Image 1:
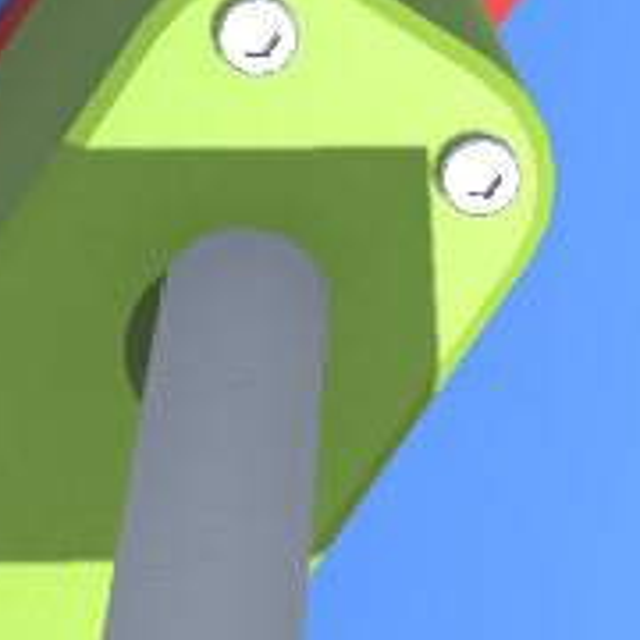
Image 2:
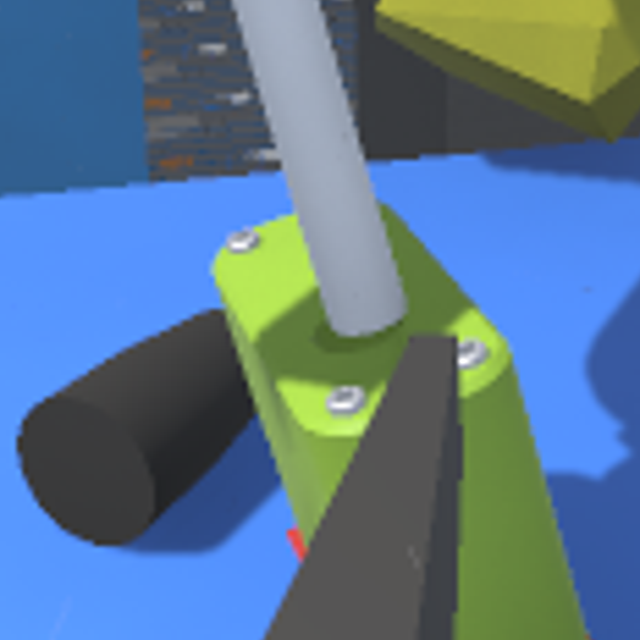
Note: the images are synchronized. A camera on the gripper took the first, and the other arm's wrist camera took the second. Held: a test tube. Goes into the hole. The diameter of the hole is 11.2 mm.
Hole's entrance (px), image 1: (223, 349)
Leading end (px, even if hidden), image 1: (244, 299)
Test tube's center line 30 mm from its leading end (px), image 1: (215, 533)
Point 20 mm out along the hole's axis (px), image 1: (241, 460)
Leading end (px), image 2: (370, 320)
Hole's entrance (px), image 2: (357, 327)
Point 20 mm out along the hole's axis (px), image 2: (314, 179)
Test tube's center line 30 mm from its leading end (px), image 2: (298, 78)
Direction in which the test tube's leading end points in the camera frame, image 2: [0.24, 0.95, 0.21]
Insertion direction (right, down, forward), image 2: [0.21, 0.91, 0.35]
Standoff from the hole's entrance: 2.3 mm
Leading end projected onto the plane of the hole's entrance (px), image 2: (375, 336)
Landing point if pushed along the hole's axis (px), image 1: (242, 287)
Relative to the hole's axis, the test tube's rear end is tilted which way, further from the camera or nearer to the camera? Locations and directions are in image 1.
Further
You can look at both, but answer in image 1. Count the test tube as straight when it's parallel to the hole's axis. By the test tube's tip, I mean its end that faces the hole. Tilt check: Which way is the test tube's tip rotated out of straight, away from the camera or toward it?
The tip is rotated 5.6° toward the camera.
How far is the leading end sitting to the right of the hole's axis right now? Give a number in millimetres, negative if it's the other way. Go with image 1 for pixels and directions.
1.7
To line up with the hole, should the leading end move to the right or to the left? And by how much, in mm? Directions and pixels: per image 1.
Left, 1.7 mm
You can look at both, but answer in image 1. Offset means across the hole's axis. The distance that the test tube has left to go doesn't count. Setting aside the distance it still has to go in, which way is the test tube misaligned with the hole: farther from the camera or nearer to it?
Nearer
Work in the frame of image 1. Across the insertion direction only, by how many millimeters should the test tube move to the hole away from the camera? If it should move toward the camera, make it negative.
+3.4 mm
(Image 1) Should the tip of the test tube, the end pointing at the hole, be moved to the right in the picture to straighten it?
No
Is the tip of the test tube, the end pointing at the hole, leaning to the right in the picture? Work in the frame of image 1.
Yes
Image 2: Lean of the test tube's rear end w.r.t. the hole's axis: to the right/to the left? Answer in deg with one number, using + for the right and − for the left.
-0.4
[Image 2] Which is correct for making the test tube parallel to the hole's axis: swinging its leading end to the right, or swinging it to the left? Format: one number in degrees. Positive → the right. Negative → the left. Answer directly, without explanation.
-0.4
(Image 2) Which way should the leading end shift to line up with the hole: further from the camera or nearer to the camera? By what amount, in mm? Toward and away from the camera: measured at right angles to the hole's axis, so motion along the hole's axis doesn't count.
Further, 3.4 mm
